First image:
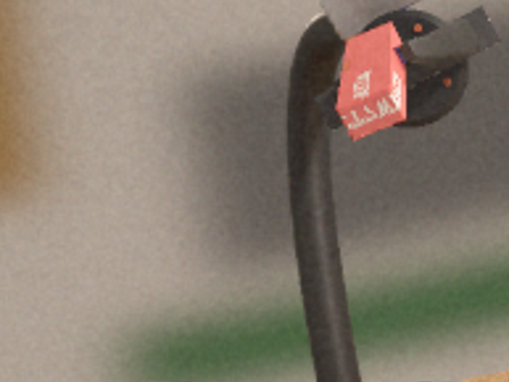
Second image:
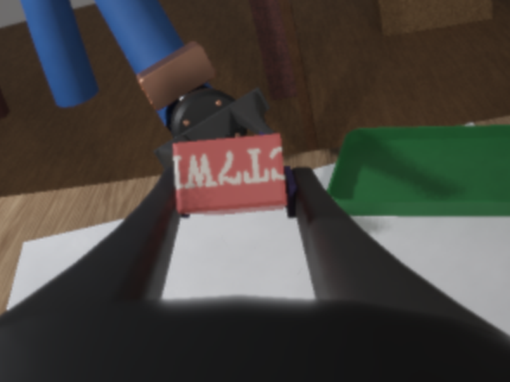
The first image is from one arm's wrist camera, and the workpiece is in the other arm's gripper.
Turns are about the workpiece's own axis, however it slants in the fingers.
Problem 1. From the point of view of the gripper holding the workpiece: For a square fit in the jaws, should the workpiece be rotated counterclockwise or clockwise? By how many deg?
5° clockwise

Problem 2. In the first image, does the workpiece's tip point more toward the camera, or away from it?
toward

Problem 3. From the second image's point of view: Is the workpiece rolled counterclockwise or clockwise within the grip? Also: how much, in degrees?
5° counterclockwise

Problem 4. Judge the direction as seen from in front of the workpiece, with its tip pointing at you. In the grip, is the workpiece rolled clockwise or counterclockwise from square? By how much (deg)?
5° clockwise
